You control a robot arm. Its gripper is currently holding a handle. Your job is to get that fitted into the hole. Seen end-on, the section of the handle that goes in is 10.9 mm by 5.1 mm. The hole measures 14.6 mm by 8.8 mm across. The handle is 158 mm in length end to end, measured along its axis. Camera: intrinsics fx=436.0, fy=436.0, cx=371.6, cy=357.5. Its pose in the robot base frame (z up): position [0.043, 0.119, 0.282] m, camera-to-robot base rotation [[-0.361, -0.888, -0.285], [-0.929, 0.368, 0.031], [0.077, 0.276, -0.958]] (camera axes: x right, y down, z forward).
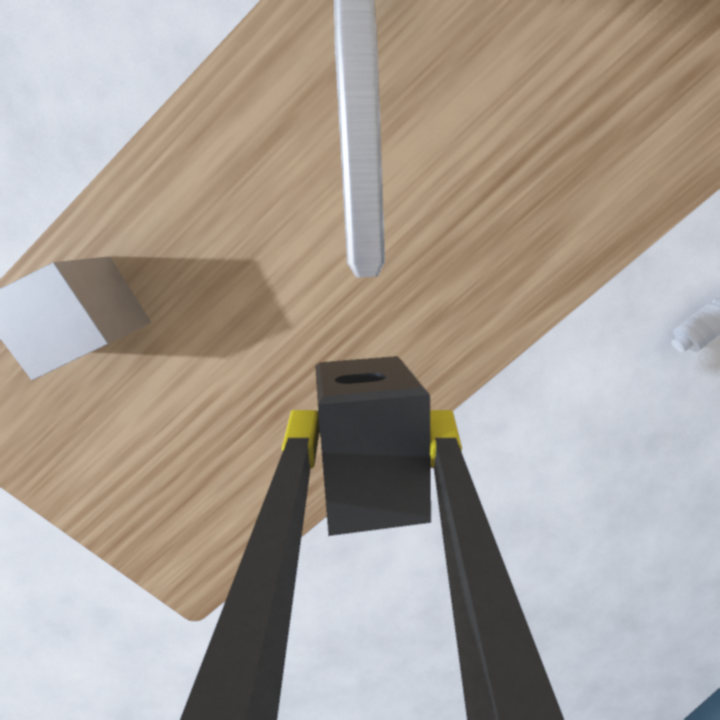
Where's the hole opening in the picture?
(360, 378)
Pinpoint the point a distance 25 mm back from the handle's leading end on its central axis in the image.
(362, 182)
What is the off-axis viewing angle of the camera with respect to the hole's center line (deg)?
73
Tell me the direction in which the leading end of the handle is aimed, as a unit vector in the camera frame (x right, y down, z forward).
[0.04, 0.97, 0.26]
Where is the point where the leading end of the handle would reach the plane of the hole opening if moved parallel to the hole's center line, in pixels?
(371, 369)
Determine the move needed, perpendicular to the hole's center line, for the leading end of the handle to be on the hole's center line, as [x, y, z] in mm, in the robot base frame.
[1.4, 3.4, 7.7]
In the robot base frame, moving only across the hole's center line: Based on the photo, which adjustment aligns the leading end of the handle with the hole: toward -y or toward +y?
+y
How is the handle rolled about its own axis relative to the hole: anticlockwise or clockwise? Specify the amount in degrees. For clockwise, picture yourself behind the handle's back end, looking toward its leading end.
1 degree clockwise
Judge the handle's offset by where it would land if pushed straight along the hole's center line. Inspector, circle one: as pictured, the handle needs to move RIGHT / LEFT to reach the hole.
Left
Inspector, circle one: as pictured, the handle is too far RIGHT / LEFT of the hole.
Right
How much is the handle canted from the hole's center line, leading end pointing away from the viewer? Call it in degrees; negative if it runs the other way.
0
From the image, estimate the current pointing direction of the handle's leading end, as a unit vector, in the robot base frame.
[-0.95, 0.32, 0.02]
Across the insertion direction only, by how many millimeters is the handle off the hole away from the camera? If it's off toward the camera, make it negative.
+7.9 mm
